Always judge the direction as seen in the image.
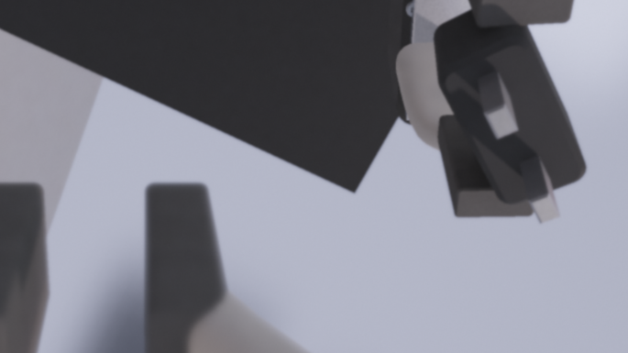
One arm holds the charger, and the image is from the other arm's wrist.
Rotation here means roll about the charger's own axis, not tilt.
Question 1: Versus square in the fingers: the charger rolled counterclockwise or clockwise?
counterclockwise
